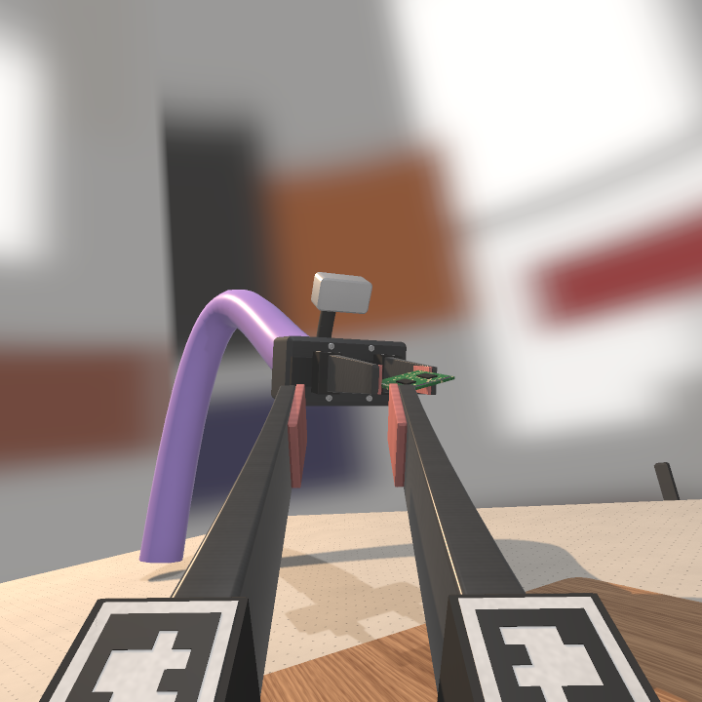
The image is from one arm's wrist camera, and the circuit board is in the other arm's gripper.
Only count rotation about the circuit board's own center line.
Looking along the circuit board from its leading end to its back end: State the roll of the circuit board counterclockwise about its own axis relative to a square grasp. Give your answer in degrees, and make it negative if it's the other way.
15
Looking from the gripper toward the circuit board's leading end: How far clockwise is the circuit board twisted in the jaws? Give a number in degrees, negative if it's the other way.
15
